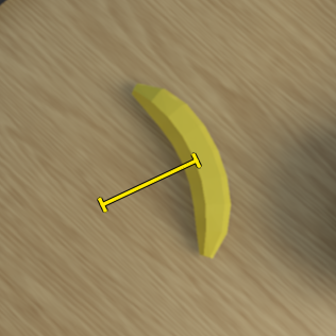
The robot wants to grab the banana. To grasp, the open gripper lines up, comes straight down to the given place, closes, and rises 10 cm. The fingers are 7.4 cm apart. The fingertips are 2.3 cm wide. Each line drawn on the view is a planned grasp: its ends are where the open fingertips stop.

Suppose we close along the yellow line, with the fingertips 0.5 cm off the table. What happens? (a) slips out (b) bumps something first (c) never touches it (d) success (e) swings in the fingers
b
